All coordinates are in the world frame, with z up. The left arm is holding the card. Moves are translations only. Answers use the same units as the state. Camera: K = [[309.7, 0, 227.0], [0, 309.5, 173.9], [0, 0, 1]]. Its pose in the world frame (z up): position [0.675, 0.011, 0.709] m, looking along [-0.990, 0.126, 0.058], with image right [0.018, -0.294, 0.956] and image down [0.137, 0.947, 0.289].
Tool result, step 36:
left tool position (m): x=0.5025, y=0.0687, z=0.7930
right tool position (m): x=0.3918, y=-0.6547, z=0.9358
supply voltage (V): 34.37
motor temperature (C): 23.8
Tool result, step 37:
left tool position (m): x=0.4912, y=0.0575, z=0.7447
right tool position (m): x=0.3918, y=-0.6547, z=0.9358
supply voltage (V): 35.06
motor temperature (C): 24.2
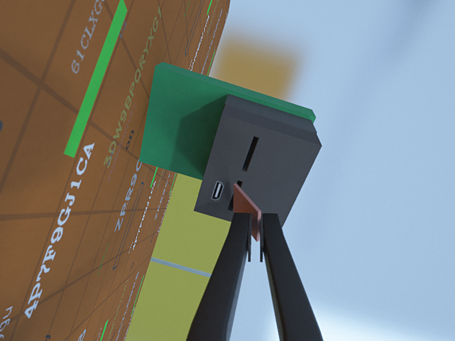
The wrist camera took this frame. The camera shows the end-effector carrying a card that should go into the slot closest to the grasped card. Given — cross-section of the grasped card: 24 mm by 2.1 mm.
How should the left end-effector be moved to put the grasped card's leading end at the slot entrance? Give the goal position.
x=0.4857, y=0.0574, z=0.7448
